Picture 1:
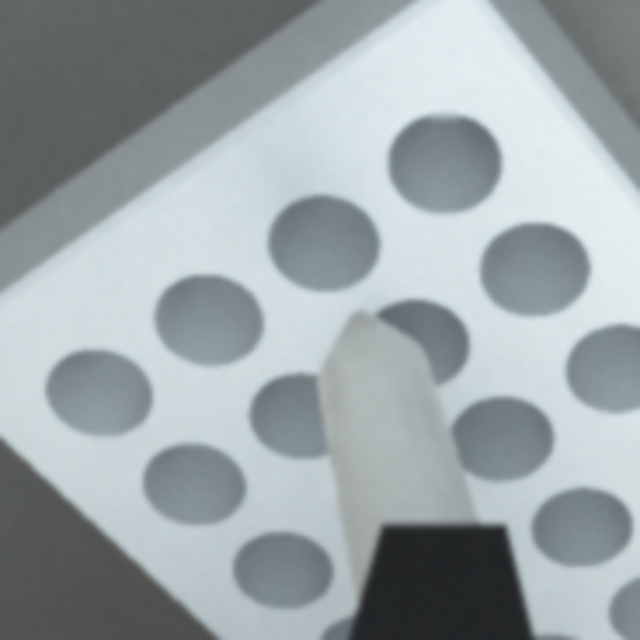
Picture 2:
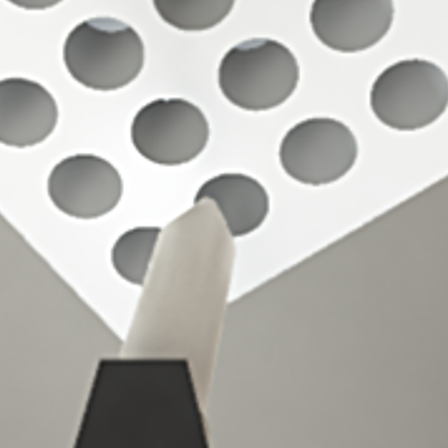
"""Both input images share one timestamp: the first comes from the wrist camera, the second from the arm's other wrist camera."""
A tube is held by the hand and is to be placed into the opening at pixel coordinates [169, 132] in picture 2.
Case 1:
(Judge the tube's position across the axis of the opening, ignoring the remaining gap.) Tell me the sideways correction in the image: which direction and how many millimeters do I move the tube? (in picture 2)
Left, 6.0 mm
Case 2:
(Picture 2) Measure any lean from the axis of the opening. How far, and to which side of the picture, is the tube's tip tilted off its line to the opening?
12° to the right
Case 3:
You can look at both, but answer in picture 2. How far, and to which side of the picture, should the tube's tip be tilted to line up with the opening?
12° to the left
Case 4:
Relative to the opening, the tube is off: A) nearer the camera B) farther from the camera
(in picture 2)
B
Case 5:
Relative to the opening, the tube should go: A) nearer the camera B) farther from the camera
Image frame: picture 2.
A
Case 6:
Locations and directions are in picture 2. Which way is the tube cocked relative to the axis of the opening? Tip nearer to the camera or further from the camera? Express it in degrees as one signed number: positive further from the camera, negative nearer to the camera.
0
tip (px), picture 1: (359, 321)
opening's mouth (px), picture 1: (415, 345)
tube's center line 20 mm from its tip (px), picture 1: (385, 423)
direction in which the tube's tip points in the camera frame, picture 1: [-0.21, -0.34, 0.92]
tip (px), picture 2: (207, 205)
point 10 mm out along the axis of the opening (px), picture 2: (170, 162)
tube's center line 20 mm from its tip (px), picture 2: (188, 281)
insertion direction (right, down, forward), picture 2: [0.00, -0.37, 0.93]
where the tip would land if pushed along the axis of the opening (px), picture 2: (205, 179)
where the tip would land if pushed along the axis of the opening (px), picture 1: (363, 282)
